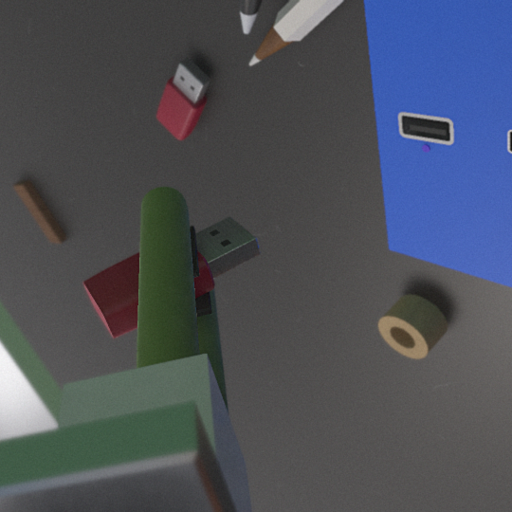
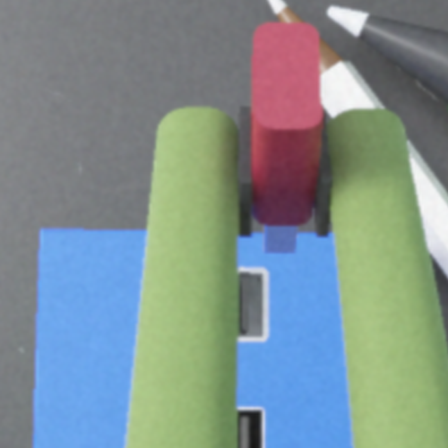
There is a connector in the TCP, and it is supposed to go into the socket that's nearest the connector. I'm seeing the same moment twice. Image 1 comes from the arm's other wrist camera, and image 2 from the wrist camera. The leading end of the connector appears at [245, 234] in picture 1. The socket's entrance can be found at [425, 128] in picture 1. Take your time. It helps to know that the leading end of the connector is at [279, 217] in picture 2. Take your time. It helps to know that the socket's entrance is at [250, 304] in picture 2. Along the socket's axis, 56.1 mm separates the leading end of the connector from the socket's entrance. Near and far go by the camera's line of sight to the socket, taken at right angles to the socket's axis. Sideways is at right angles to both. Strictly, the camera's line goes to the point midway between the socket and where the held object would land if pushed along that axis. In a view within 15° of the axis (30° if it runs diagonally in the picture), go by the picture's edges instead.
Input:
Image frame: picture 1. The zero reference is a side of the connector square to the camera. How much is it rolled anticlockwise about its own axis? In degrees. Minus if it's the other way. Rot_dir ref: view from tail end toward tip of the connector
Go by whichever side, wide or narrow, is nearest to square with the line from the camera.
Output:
-36
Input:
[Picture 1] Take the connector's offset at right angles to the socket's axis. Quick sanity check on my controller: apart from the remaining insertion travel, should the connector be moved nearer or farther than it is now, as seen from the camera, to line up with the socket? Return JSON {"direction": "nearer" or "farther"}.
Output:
{"direction": "nearer"}
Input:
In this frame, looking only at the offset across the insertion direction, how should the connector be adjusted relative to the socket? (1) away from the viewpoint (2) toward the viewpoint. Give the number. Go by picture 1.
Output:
2
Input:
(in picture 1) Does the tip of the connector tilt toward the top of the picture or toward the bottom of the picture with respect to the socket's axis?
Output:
down
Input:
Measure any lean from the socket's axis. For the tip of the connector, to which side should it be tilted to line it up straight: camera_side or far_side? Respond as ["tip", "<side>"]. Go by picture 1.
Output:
["tip", "far_side"]
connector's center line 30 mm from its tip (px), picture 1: [122, 297]
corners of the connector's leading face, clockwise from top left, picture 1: [230, 215], [256, 237], [261, 254], [234, 231]
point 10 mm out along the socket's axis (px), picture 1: [400, 146]
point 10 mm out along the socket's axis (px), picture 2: [253, 299]
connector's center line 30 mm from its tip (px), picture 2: [286, 101]
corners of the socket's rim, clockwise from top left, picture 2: [237, 271], [264, 272], [263, 337], [236, 337]
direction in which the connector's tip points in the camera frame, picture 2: [0.04, 0.53, 0.85]
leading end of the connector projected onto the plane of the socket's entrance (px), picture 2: [255, 269]
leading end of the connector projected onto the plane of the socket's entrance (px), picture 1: [399, 120]
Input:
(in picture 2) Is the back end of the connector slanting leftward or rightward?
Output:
It slants leftward.
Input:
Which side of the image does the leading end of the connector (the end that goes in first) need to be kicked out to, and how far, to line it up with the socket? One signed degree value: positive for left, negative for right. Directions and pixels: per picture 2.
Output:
3°
